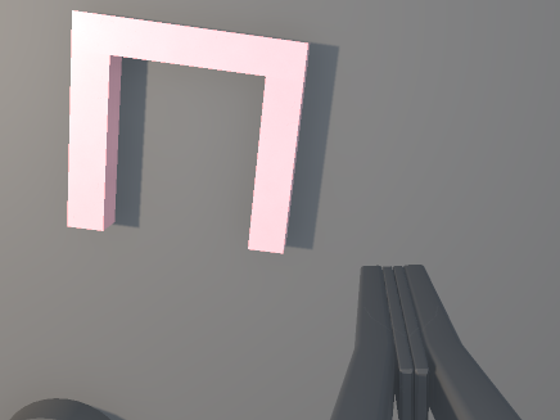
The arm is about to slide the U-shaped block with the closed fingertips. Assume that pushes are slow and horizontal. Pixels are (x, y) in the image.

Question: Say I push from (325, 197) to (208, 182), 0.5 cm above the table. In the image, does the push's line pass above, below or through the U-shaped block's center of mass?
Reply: Below it

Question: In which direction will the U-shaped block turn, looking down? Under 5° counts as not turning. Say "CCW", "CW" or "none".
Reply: CW
